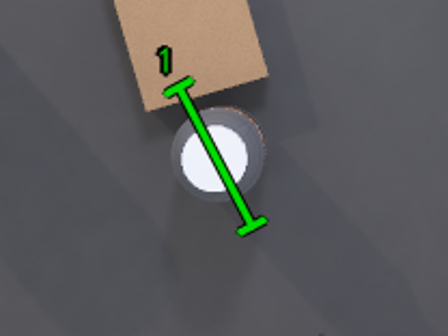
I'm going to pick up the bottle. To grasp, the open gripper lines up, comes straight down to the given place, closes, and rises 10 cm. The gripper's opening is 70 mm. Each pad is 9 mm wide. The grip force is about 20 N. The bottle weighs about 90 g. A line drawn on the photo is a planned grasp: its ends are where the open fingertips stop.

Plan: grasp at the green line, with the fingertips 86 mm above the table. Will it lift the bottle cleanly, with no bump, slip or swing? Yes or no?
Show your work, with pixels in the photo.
Open fingertips: (178, 87) and (252, 226)
Way in: clear.
The fingers overlap it by 18 mm from their tips.
Width at the pads: 28 mm
Once gripped, the pads press on it head-on.
Weight: about 90 g
Center of mass: (220, 151), 1 mm horizontally from the middle of where it's gripped
The pads can hold that.
Answer: Yes
